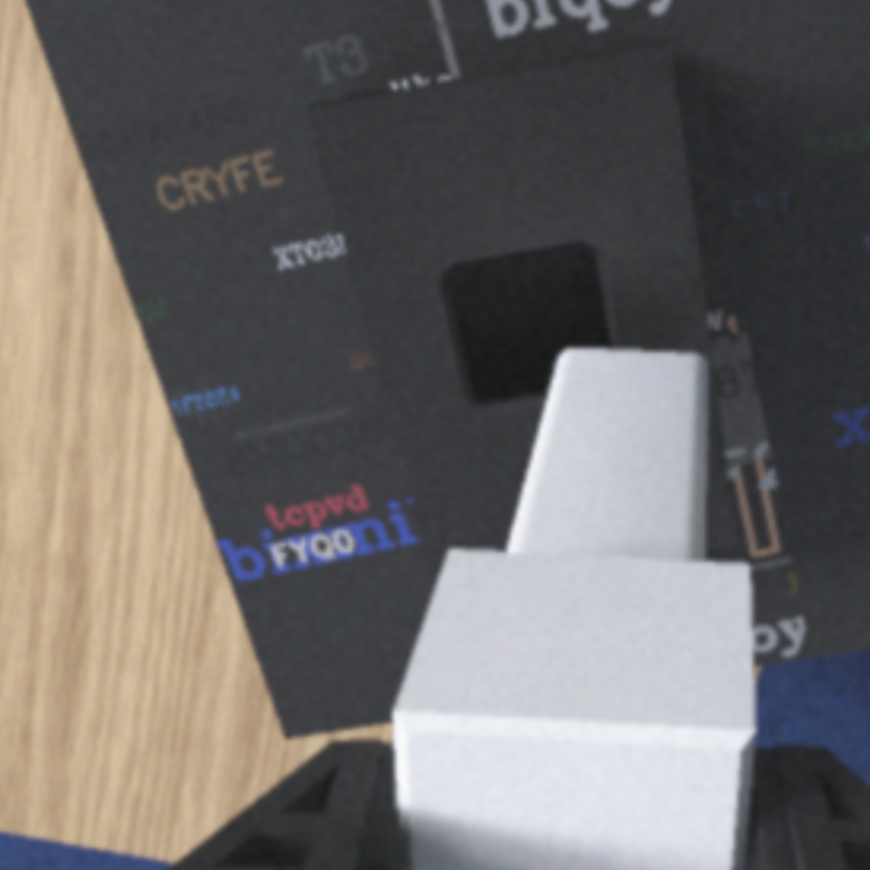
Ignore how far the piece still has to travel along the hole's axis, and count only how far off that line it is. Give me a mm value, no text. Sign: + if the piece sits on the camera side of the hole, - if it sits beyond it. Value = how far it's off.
-8
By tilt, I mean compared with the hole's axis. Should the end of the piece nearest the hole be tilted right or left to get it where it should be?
left
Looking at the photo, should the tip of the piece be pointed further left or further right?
It should be pointed further left.
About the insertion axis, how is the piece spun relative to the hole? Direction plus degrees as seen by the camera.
CW 11°
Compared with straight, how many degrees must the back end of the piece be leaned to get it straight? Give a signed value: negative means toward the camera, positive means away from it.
+4°
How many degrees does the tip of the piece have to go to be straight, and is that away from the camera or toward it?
4°, toward the camera
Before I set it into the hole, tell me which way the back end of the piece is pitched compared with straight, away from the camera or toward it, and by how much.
Toward the camera by 4°
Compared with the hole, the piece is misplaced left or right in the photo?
Right
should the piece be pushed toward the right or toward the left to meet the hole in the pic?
toward the left
